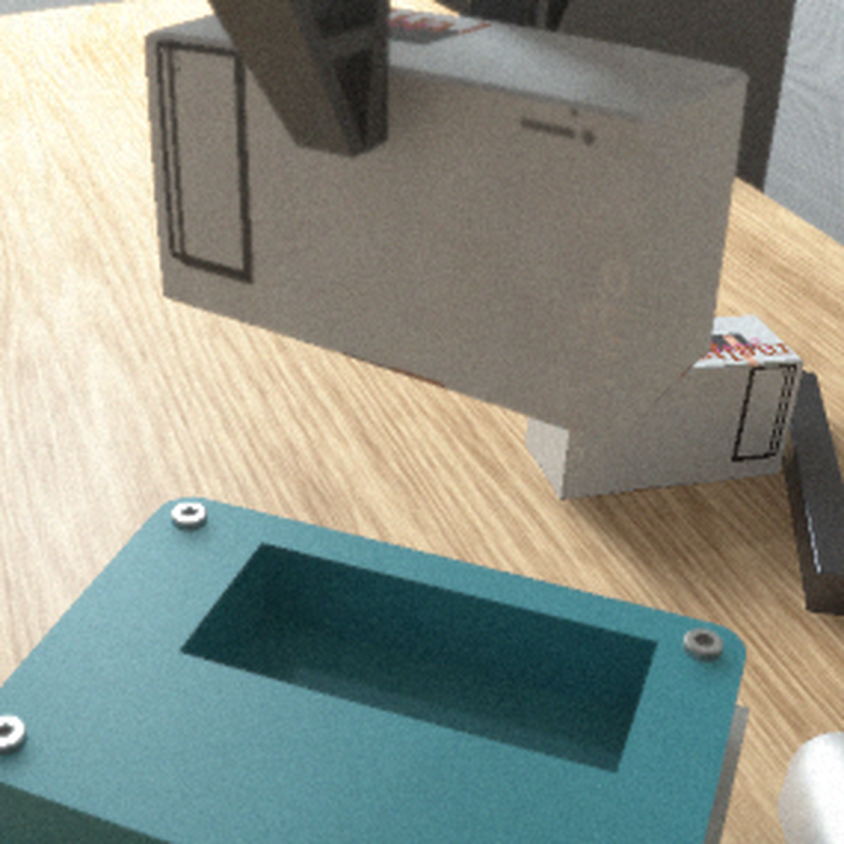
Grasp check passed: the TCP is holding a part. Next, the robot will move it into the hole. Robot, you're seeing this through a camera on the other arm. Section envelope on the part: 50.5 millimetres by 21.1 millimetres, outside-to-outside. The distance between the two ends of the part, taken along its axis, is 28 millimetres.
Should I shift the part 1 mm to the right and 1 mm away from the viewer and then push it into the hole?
Not yet. Roll the part 14 degrees anticlockwise, as seen from its back end. Then make that move, and guide it straight in.
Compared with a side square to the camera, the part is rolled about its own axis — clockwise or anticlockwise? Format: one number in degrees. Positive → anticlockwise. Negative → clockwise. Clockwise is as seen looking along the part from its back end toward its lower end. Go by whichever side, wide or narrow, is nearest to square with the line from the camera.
-33
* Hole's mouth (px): (421, 647)
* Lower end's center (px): (426, 323)
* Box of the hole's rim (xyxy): [177, 542, 658, 773]
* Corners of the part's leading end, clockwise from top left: (170, 300), (294, 237), (701, 356), (607, 444)
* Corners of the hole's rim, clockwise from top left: (261, 542), (658, 641), (616, 773), (177, 651)
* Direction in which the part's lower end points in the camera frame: [-0.04, 0.78, 0.62]
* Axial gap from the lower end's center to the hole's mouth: 43 mm
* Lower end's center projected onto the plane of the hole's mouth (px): (411, 653)
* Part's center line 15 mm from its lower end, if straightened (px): (434, 178)
